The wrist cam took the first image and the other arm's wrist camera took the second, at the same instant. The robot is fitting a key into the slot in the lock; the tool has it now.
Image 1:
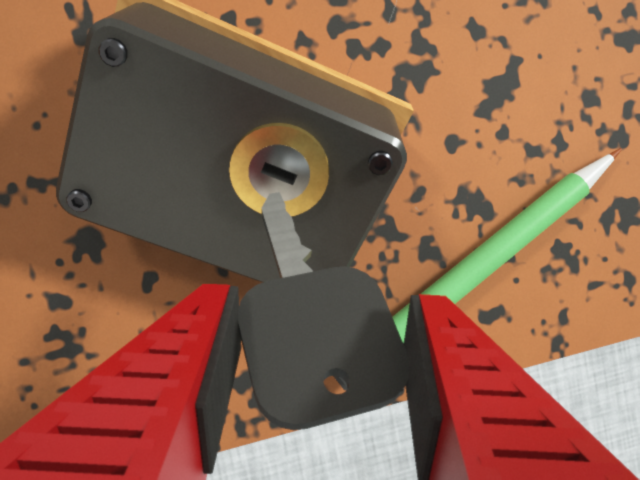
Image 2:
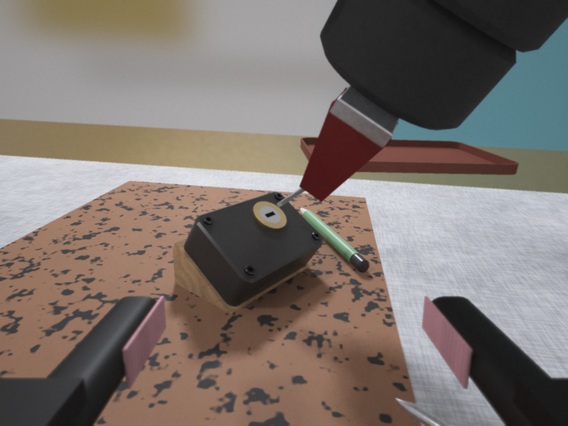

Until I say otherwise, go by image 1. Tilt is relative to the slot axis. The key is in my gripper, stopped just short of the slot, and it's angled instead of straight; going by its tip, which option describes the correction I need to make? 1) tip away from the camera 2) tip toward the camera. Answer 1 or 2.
1
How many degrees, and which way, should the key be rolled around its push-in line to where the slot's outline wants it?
21° clockwise.
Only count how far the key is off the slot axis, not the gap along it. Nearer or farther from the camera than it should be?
farther
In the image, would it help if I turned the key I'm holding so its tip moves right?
Yes
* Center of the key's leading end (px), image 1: [274, 196]
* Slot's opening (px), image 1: [279, 173]
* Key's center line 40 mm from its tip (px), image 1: [339, 396]
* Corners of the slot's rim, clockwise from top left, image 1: [265, 161], [297, 174], [293, 185], [260, 172]
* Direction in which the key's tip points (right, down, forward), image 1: [-0.29, -0.79, 0.54]
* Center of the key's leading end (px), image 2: [277, 205]
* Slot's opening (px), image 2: [270, 214]
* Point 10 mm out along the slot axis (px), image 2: [278, 201]
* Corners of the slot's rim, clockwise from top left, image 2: [264, 214], [272, 211], [275, 214], [267, 217]
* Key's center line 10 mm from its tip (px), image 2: [293, 195]
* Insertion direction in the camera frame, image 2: [-0.44, 0.67, 0.59]
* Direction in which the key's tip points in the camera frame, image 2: [-0.81, 0.51, 0.27]
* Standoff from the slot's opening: 8.4 mm
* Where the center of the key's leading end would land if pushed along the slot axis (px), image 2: [271, 215]
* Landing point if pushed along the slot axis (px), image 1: [277, 177]
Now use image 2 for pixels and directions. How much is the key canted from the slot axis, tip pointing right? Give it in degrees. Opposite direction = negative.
-24
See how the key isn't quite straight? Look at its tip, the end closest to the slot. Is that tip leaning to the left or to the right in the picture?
Left
